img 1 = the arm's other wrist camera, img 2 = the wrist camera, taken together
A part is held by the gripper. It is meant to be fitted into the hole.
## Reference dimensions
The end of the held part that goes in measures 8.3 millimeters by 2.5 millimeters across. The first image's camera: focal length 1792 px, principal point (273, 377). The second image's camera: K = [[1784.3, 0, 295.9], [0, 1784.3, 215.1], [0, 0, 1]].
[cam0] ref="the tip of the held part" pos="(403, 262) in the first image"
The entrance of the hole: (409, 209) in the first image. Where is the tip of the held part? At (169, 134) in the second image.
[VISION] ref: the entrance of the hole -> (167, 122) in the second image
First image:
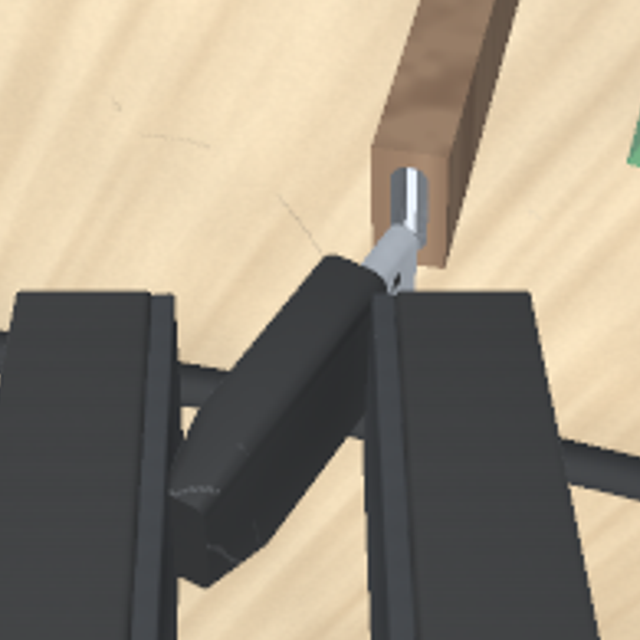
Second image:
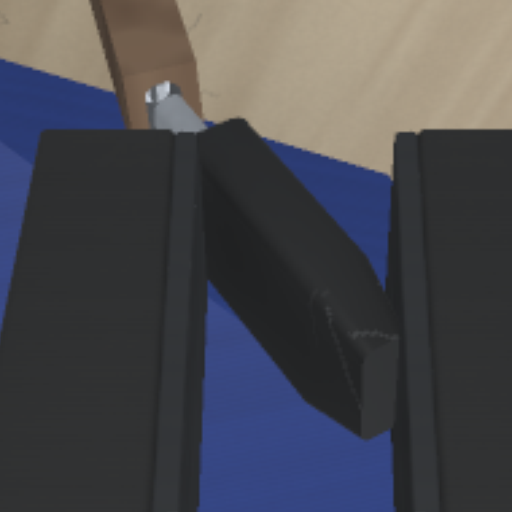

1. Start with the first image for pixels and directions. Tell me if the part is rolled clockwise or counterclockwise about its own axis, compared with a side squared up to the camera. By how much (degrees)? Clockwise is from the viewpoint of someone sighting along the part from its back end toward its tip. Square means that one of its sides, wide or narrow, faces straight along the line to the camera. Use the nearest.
counterclockwise, 22.5 deg
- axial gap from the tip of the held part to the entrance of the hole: 3.4 mm
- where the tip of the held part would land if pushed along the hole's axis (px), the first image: (412, 230)
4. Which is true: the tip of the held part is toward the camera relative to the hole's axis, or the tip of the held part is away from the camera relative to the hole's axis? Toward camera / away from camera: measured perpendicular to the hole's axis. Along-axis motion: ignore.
away
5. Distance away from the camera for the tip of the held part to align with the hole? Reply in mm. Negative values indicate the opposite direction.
-2.0
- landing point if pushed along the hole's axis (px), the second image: (160, 103)
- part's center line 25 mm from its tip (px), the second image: (349, 348)
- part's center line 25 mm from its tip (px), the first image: (219, 497)
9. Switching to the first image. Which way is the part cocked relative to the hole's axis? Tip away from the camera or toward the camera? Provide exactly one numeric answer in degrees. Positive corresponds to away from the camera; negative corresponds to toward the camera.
-4.1
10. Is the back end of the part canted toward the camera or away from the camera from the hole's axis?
away
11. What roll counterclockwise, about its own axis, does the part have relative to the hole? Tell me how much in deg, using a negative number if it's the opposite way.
-2.8
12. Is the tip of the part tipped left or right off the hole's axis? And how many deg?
right, 17.0 deg
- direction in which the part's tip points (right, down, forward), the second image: [-0.53, -0.61, 0.59]
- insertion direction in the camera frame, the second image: [-0.25, -0.72, 0.65]
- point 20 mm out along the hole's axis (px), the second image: (225, 313)
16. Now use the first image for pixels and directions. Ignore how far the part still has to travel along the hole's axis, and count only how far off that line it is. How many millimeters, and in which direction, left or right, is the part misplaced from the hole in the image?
0.7 mm, right
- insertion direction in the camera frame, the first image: [0.25, -0.74, 0.62]
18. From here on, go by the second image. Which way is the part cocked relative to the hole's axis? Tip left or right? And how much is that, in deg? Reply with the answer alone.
left, 17.4 deg
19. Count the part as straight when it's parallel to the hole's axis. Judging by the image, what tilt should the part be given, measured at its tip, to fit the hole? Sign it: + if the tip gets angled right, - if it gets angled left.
17.4°
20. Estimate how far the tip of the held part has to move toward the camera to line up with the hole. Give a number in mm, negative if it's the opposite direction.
-2.2
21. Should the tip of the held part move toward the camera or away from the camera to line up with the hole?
away
